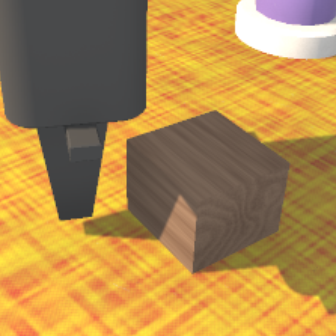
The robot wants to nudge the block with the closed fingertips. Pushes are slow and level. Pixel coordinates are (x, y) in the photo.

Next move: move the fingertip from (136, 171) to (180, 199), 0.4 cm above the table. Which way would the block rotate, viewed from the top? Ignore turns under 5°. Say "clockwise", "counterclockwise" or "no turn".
no turn
